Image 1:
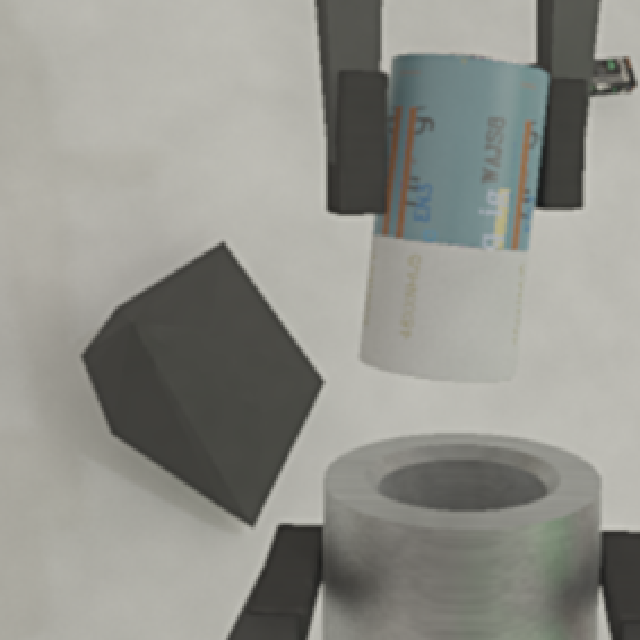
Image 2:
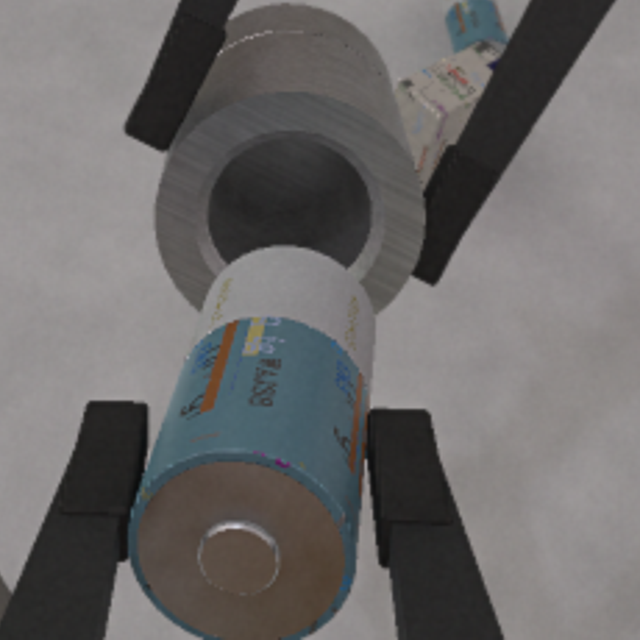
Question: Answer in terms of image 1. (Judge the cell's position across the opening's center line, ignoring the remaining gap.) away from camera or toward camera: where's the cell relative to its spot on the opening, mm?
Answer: away from camera, 9 mm
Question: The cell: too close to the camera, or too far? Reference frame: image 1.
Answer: Too far
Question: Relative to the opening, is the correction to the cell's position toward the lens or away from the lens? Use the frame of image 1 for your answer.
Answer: Toward the lens
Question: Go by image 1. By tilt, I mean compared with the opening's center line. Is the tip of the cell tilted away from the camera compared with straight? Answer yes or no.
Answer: no
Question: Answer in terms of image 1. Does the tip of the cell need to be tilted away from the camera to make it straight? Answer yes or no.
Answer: yes
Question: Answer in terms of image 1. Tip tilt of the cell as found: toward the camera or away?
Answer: As found, the tip is tilted 4° toward the camera.
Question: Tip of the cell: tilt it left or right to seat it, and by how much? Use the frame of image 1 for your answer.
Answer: Right by 5°
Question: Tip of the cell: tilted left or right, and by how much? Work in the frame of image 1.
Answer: Left by 5°
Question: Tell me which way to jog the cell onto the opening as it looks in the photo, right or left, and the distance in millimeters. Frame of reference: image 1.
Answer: Right, 4 millimeters
